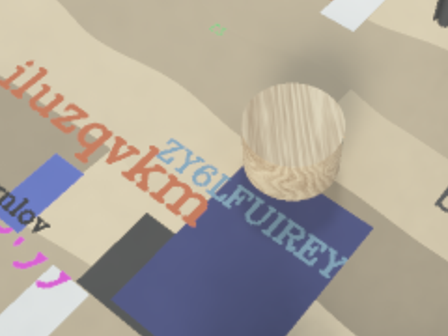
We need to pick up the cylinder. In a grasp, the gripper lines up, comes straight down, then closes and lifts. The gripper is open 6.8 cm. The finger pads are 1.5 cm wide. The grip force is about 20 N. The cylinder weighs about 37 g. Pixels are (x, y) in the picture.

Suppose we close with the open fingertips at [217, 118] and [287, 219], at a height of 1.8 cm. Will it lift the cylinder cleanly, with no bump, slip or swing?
No.
